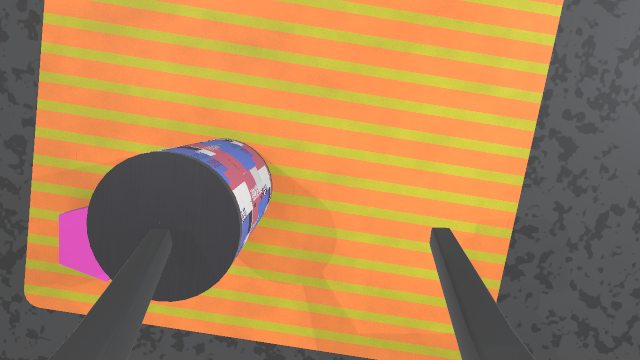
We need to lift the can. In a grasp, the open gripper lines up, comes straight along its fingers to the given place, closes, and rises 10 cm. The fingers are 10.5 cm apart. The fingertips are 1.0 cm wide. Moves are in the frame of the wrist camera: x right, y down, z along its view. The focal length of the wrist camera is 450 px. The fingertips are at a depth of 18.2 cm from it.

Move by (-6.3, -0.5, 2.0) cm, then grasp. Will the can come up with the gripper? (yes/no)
yes

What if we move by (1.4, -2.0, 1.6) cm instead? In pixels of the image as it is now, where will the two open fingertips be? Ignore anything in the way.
(213, 185) and (452, 184)

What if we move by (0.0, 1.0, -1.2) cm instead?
(159, 266) and (438, 264)

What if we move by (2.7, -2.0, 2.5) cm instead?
(246, 187) and (474, 185)

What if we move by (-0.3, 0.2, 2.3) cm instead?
(181, 234) and (412, 232)

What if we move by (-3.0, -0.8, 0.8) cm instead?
(105, 215) and (354, 213)

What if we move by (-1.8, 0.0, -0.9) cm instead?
(116, 239) and (390, 238)

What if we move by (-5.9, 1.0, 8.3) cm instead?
(117, 236) and (295, 235)

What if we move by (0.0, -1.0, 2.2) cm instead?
(186, 208) and (418, 207)
